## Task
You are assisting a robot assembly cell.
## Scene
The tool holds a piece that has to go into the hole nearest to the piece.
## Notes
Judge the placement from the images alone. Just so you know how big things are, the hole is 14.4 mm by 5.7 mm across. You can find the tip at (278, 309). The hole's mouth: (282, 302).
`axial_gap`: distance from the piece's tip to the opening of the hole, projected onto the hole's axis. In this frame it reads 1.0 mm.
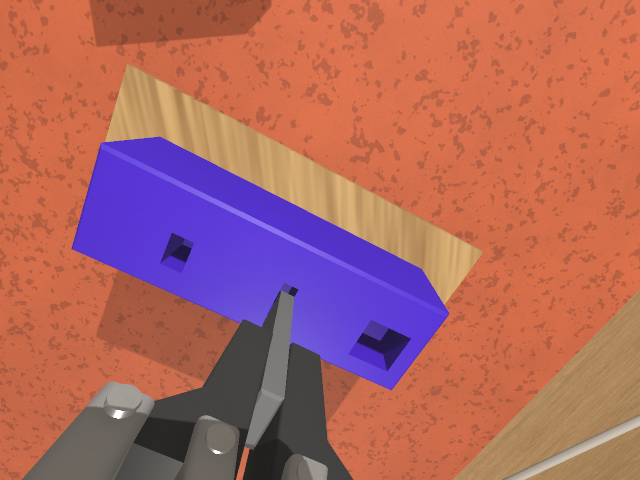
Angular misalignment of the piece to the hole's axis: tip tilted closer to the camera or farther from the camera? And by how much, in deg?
8 degrees farther
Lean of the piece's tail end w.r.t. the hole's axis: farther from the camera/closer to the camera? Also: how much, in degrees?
8 degrees closer
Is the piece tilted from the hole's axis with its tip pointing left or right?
left
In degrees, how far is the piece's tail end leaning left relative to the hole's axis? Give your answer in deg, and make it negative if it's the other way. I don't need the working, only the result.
-2
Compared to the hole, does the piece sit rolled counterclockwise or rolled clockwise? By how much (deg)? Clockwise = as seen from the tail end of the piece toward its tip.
2 degrees clockwise
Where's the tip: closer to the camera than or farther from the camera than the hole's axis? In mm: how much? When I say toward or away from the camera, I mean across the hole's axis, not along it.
3 mm farther
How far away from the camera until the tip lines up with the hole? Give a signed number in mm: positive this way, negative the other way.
-3
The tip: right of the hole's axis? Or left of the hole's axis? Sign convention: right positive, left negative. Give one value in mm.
-1
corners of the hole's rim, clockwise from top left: (284, 282), (298, 289), (281, 320), (267, 314)
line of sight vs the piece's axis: 25 degrees
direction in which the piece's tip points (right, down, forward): [-0.04, -0.22, 0.97]
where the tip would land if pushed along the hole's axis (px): (279, 307)
